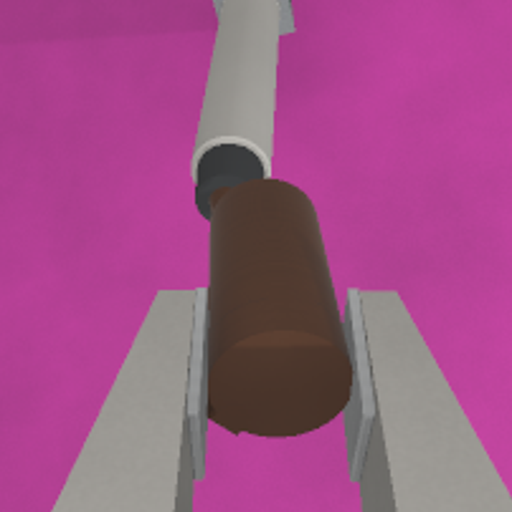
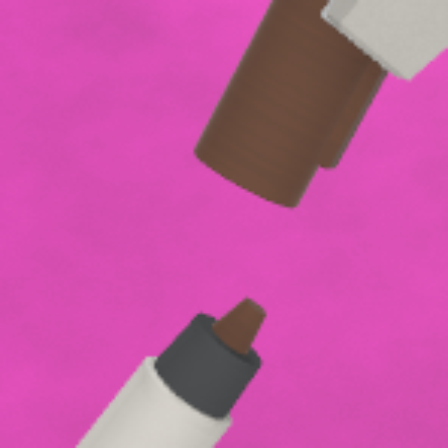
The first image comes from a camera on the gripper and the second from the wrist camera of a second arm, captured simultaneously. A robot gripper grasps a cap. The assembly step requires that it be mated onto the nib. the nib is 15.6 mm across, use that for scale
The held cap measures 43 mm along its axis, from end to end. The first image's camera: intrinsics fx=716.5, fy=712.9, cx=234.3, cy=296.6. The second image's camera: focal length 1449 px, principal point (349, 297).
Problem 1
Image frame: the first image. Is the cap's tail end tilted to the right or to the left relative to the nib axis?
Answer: Right

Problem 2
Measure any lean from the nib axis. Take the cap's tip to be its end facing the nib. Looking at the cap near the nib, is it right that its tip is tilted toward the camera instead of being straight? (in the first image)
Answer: No

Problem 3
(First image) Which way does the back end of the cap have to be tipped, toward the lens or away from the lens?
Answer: Away from the lens

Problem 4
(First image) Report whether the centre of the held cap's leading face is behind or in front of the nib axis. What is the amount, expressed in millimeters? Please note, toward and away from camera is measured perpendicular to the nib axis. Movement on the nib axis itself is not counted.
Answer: 12.5 mm in front

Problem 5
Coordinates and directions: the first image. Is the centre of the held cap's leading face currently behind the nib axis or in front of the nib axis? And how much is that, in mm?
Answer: 12.5 mm in front

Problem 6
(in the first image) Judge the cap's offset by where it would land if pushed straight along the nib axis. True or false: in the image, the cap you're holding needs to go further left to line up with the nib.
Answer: True

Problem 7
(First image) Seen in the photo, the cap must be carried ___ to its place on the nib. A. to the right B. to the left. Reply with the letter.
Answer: B

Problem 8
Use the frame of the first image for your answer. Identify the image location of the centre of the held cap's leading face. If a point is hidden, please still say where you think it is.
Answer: (263, 226)

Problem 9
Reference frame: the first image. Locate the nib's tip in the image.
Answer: (224, 222)

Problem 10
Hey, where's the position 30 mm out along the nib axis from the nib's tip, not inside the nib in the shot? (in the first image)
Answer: (211, 324)

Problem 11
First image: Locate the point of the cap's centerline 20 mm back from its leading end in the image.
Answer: (270, 288)

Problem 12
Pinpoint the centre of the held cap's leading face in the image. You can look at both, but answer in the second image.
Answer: (244, 179)

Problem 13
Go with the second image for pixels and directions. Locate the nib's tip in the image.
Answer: (256, 306)

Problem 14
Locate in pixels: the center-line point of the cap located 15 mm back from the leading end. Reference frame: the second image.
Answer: (287, 100)

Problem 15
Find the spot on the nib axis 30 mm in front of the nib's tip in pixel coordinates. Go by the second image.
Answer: (365, 168)

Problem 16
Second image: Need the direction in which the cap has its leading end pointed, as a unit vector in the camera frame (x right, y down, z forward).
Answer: [-0.48, 0.86, 0.18]

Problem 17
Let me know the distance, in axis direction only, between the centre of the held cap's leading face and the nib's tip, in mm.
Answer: 15.7

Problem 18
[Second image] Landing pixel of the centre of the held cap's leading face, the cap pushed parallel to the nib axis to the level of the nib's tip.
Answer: (188, 251)

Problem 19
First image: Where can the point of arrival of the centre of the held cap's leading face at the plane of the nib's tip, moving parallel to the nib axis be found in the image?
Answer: (266, 177)
